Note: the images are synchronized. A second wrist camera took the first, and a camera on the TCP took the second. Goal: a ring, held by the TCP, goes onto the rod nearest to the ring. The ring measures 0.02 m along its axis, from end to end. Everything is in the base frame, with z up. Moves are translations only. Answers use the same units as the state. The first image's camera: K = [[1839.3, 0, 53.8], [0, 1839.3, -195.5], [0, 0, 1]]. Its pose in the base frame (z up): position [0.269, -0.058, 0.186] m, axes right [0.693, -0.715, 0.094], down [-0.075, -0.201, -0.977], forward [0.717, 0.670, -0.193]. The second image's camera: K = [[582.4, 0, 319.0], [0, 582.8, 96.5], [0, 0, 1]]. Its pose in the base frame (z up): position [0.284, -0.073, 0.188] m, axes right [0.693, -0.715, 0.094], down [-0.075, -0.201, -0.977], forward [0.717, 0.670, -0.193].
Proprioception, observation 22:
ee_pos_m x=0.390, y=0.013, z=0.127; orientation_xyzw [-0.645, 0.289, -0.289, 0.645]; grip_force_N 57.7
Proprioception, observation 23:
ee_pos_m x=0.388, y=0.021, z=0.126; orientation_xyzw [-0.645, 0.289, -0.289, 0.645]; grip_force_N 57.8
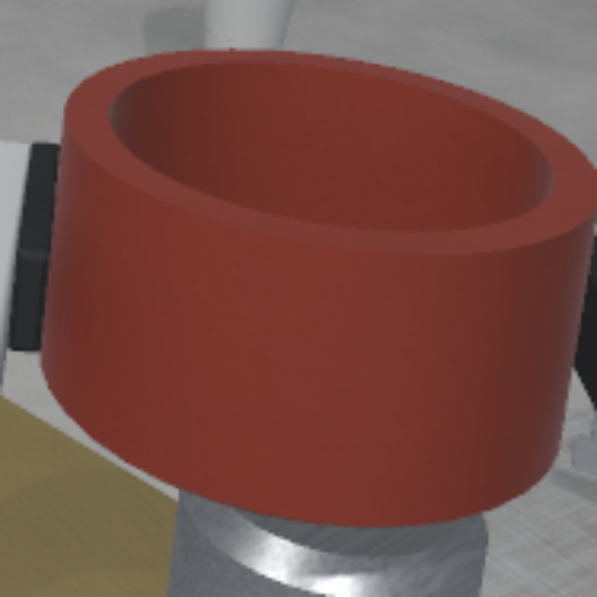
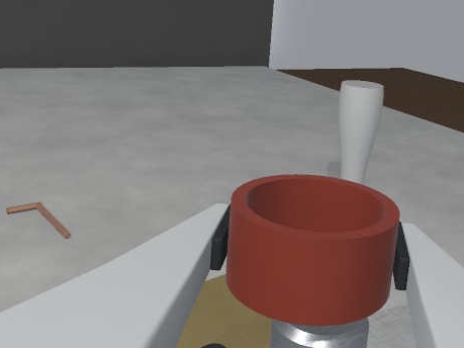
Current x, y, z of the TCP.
x=0.388, y=0.021, z=0.126
